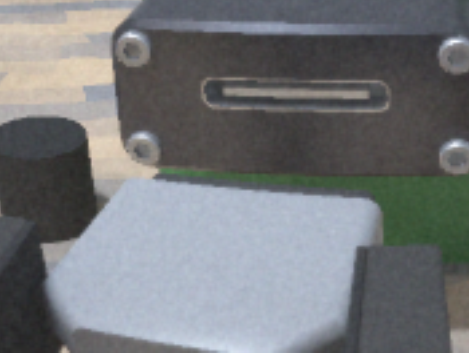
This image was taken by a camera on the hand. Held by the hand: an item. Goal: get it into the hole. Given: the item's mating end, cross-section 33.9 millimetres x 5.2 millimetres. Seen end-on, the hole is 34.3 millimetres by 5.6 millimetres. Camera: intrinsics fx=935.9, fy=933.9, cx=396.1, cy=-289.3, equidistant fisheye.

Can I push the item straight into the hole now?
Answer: Not yet. Swing the item's rear end 4.6° right and 2.0° toward the camera, pivoting on its leading end. Then push it straight in.
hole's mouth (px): (294, 95)
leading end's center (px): (261, 196)
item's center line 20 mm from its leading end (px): (223, 270)
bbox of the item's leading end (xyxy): [152, 172, 376, 218]
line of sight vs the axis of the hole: 25.2°
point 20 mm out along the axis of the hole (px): (279, 142)
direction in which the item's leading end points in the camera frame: [0.11, -0.02, 0.99]
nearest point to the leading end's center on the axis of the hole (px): (261, 196)
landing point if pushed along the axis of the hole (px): (294, 95)
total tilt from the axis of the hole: 5.0°
